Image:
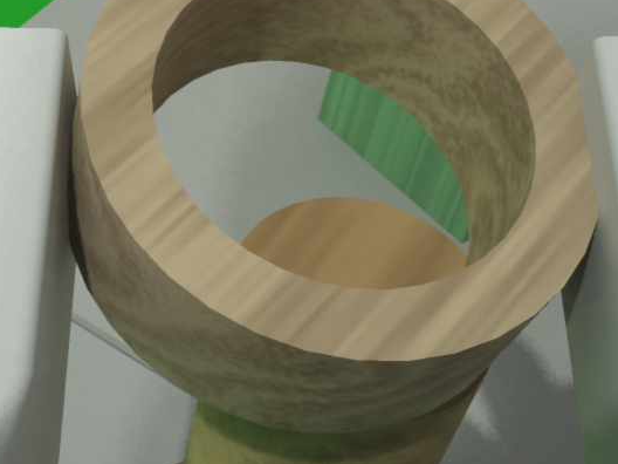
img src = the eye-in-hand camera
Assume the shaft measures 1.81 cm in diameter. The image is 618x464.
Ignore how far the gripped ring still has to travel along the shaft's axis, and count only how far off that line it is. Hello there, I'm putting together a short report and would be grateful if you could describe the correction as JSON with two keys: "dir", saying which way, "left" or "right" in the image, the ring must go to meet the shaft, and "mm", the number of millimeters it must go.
{"dir": "right", "mm": 5.8}

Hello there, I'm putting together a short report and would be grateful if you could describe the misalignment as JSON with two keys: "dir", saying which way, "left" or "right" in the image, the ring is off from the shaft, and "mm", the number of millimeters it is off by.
{"dir": "left", "mm": 5.8}

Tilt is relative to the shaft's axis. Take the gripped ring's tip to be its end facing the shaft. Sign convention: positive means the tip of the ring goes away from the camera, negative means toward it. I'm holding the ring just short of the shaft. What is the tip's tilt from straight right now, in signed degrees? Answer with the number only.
9.3

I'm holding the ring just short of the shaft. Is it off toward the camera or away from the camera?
It's off away from the camera.

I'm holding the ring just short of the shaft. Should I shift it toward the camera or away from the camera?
I should shift it toward the camera.

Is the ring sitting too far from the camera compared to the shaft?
Yes

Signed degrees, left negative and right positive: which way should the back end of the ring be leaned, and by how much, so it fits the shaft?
-6.0°

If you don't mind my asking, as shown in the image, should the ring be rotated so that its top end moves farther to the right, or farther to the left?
Its top end should move 6.0° farther to the left.

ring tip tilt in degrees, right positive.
-6.0
